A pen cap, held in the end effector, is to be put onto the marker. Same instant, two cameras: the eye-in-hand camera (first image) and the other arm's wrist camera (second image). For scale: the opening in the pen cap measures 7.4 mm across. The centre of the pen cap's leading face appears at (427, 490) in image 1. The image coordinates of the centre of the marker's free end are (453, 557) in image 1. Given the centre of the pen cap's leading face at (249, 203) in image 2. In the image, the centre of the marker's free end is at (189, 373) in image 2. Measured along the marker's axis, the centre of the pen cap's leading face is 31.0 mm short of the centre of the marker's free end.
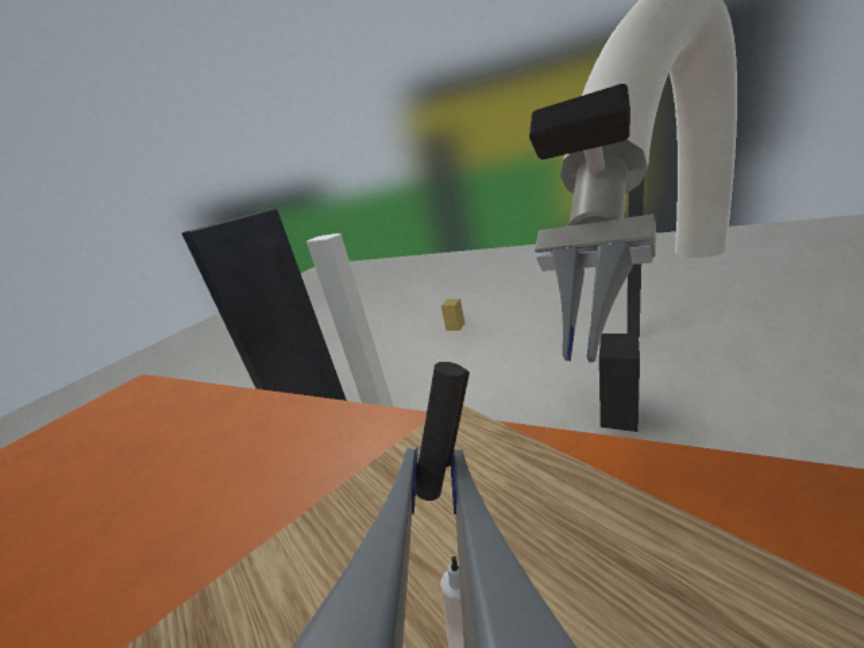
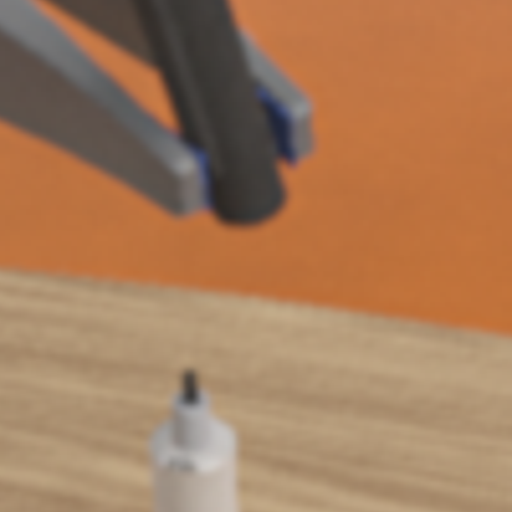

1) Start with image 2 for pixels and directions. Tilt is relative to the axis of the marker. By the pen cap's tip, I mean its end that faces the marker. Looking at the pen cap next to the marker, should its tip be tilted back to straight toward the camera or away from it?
Its tip should be tilted back toward the camera.
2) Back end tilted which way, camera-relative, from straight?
Toward the camera.
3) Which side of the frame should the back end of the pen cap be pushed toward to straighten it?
Right
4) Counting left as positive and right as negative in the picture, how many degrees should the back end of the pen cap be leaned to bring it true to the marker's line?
-12.2°
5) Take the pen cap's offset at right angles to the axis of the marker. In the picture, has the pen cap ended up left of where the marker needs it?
No
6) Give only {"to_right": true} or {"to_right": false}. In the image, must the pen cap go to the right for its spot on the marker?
{"to_right": false}
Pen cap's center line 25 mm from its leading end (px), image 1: (436, 439)
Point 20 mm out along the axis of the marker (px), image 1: (449, 520)
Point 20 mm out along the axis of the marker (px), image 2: (184, 267)
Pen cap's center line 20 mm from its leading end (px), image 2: (215, 95)
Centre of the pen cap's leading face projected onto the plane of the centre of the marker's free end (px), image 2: (252, 370)
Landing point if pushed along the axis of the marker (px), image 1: (434, 548)
